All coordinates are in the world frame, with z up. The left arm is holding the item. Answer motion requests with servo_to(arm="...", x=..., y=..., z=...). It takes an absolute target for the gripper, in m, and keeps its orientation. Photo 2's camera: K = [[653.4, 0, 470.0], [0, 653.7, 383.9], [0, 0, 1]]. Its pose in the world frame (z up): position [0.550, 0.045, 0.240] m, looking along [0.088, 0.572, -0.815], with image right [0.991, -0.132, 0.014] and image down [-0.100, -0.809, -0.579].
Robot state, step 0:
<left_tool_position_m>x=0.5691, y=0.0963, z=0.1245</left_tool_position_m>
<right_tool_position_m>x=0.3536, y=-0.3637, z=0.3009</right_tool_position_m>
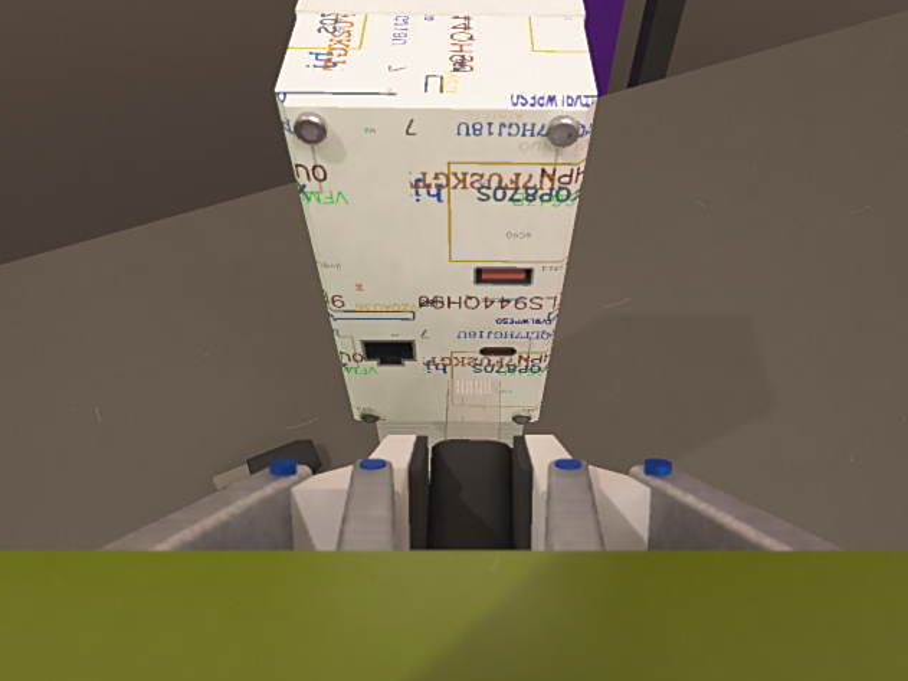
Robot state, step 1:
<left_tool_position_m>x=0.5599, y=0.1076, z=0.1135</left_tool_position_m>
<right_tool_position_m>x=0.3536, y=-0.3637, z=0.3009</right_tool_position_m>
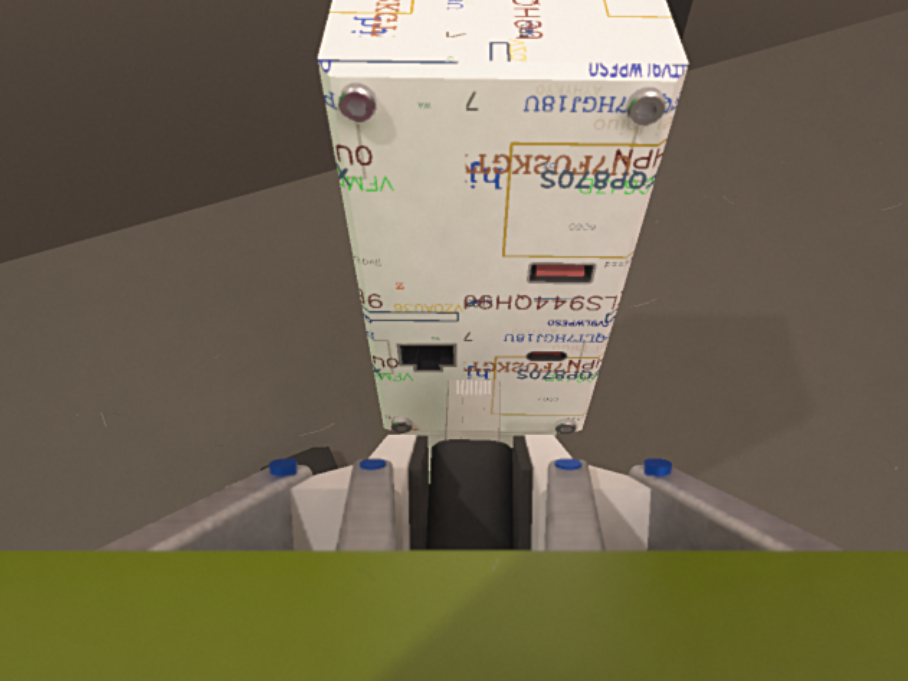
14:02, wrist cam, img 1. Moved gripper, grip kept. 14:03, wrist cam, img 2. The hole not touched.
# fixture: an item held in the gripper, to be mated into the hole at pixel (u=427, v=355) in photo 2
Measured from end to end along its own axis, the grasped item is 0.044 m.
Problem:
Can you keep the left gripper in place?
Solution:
servo_to(arm="left", x=0.5599, y=0.1076, z=0.1135)
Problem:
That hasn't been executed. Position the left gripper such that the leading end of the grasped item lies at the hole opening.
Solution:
servo_to(arm="left", x=0.5503, y=0.1175, z=0.1132)
